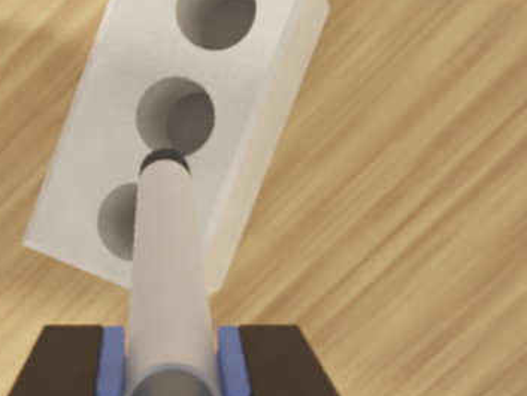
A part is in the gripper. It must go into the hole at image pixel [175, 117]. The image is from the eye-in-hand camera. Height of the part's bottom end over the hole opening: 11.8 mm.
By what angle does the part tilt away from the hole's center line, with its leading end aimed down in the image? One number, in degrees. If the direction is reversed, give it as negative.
-14
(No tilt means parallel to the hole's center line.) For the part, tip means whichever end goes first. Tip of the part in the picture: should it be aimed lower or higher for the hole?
lower
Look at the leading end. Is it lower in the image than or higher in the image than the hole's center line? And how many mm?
13 mm lower
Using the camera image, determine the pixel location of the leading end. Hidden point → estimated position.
(164, 172)
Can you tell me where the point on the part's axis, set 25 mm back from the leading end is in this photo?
(165, 200)
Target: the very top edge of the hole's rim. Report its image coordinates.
(175, 76)
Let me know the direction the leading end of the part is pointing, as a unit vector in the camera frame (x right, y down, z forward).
[0.00, -0.29, 0.96]
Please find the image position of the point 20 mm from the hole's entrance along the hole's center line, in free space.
(157, 110)
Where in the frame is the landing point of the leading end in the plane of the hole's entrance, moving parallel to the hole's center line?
(174, 173)
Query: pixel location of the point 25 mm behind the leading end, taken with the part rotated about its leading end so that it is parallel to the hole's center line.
(139, 170)
